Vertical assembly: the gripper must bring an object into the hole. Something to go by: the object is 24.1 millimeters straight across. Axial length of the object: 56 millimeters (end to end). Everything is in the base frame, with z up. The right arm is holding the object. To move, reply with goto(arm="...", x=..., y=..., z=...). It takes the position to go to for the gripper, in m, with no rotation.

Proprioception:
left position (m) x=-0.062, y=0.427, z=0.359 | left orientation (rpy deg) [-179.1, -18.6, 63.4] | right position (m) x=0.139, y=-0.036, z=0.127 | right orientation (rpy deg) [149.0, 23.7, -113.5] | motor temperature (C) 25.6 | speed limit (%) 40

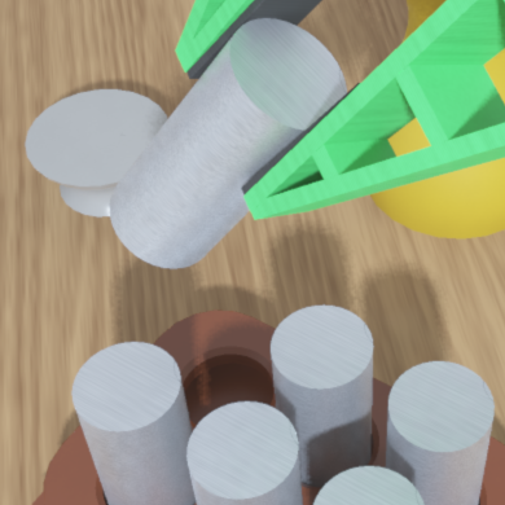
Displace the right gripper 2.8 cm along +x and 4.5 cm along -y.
goto(arm="right", x=0.167, y=-0.081, z=0.127)
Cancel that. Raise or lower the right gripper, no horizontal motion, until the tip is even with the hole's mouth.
goto(arm="right", x=0.139, y=-0.036, z=0.049)
